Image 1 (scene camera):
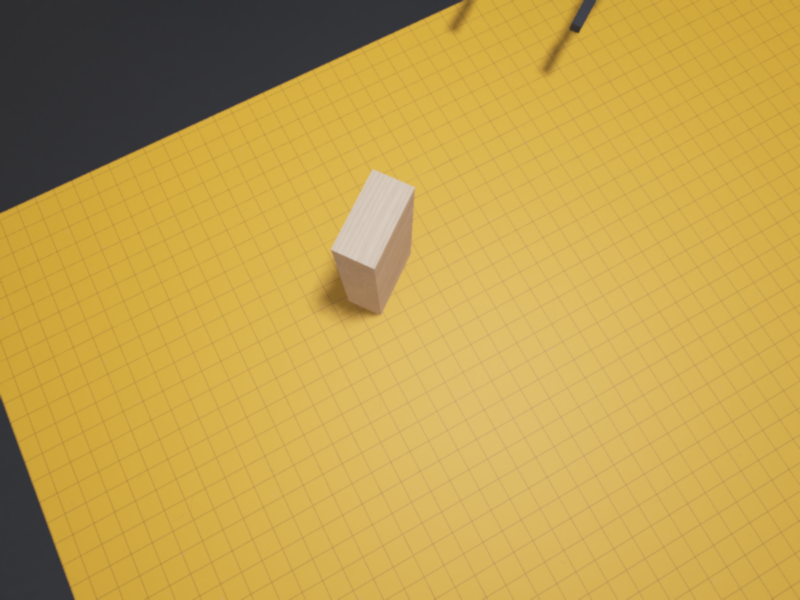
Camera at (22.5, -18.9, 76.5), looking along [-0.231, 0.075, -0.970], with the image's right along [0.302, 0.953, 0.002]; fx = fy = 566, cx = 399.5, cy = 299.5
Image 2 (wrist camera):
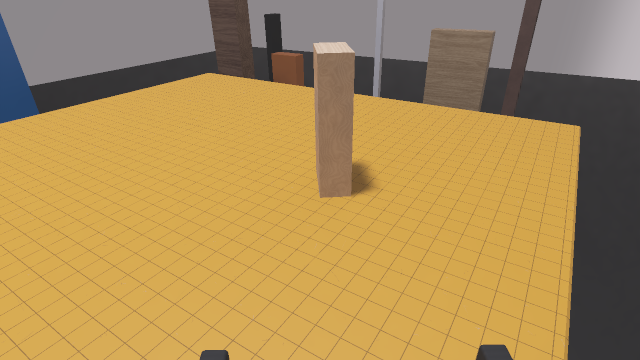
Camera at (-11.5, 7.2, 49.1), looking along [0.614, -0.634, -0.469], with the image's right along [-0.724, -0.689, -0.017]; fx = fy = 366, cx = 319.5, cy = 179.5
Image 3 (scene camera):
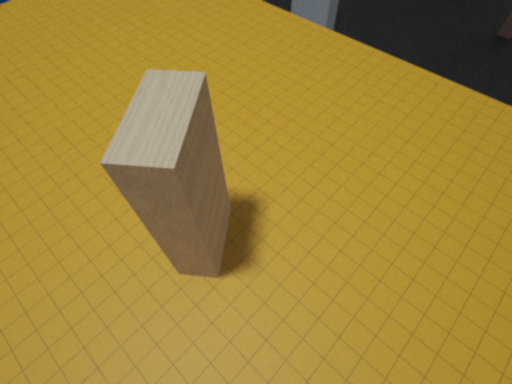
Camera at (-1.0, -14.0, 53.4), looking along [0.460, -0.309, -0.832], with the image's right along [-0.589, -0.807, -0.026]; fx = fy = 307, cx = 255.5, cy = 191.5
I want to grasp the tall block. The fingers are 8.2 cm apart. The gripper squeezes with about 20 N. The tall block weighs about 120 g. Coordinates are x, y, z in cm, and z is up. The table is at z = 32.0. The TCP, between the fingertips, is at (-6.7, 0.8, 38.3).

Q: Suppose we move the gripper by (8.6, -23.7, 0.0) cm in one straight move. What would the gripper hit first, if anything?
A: Nothing

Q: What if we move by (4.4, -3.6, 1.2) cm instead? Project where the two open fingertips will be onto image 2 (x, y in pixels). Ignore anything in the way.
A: (237, 227) and (419, 224)
